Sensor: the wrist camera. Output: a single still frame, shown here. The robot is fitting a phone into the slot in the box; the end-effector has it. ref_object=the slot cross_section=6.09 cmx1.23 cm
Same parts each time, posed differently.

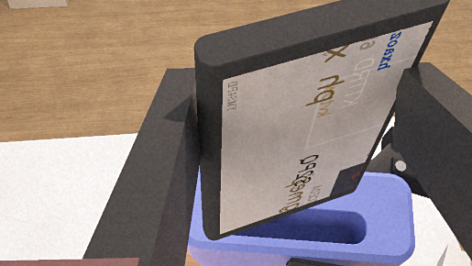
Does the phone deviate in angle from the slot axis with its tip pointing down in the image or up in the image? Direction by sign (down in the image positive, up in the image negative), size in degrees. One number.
7
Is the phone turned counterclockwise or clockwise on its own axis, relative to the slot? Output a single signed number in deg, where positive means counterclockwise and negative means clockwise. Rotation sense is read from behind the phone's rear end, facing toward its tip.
25
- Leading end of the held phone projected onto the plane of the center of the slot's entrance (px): [278, 222]
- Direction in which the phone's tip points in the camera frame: [-0.03, 0.58, 0.81]

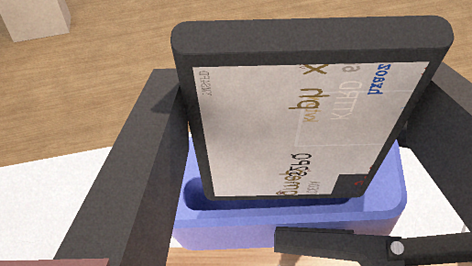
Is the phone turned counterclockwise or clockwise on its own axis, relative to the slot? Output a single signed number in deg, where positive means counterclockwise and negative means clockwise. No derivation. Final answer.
0
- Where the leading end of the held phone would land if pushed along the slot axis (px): [284, 190]
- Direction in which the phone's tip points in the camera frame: [0.02, 0.49, 0.87]

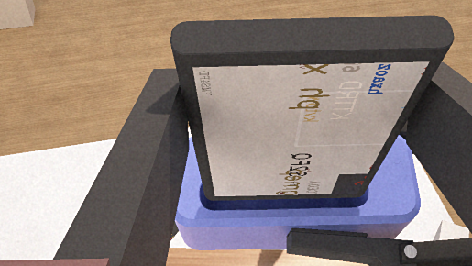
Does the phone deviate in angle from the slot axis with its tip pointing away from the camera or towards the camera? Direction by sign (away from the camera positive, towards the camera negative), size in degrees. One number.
0
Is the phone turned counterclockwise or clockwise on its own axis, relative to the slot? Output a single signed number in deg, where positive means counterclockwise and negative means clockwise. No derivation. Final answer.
0
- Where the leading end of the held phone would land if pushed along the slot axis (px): [283, 191]
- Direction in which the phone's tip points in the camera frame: [0.02, 0.49, 0.87]

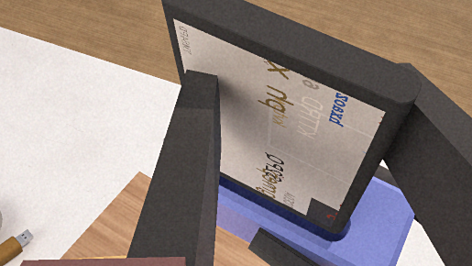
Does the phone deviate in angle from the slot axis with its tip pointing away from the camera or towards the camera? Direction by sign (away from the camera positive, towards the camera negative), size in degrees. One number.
0
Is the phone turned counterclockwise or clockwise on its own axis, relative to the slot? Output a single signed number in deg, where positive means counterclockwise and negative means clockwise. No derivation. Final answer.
0
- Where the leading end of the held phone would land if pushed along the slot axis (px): [269, 191]
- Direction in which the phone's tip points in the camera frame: [0.02, 0.50, 0.87]

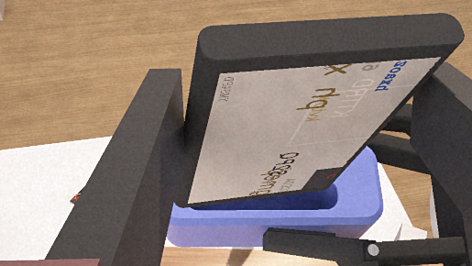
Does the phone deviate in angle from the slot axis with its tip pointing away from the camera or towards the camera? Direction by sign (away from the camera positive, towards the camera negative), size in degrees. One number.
-2
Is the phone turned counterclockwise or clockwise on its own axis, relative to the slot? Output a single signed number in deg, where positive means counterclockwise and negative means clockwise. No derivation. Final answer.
9
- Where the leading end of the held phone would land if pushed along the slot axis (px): [248, 208]
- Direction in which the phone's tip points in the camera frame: [-0.15, 0.49, 0.86]

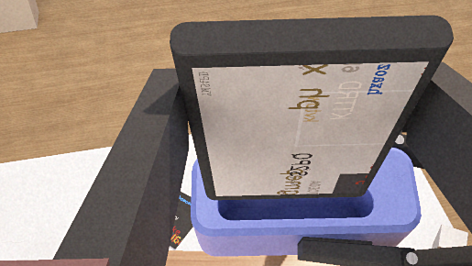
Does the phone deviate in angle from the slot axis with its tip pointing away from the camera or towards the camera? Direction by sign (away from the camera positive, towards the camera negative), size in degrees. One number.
0
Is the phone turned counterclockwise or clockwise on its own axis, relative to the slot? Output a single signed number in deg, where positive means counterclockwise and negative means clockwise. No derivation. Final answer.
0
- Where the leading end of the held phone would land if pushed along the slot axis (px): [282, 206]
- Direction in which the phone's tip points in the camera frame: [0.02, 0.49, 0.87]

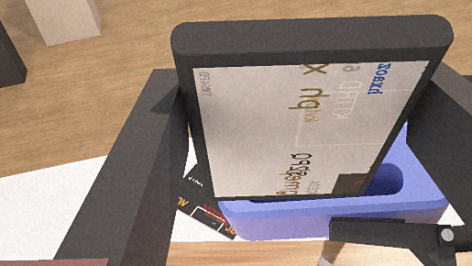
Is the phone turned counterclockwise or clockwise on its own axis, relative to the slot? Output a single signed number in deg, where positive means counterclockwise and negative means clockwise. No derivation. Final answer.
1
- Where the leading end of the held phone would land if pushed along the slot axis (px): [288, 202]
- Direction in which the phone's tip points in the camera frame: [0.02, 0.49, 0.87]

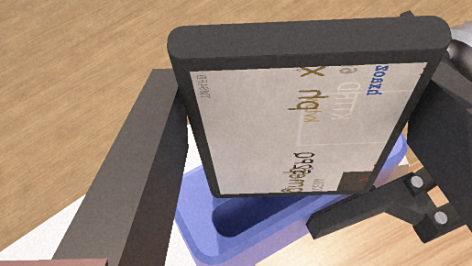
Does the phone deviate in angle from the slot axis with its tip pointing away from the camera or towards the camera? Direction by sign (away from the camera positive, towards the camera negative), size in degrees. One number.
2
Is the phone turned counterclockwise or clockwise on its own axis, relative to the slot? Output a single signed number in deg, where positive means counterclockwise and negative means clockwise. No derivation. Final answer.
-28
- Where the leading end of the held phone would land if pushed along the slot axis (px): [289, 187]
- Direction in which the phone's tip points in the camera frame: [0.05, 0.48, 0.88]
